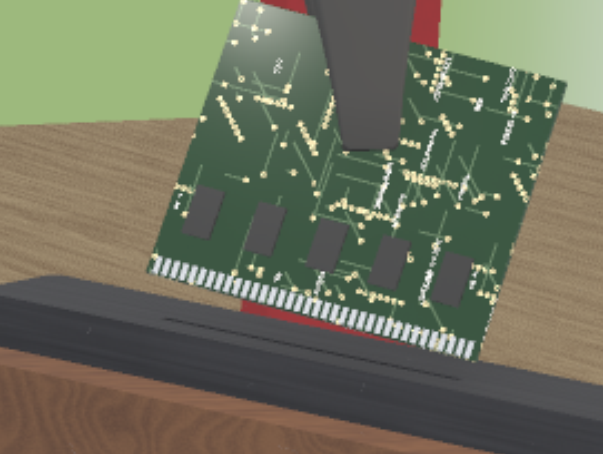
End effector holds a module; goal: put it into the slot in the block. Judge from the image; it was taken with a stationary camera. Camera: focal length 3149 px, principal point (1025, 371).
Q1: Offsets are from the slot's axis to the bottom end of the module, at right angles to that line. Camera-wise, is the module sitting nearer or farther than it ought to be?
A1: nearer

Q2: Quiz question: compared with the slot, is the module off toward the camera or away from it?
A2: Toward it

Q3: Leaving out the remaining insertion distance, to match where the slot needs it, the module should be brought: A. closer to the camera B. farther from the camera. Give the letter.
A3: B

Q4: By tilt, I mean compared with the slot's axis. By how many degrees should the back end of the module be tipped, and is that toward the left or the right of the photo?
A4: 14°, toward the left.

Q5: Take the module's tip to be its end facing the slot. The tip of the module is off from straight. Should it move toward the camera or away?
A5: away
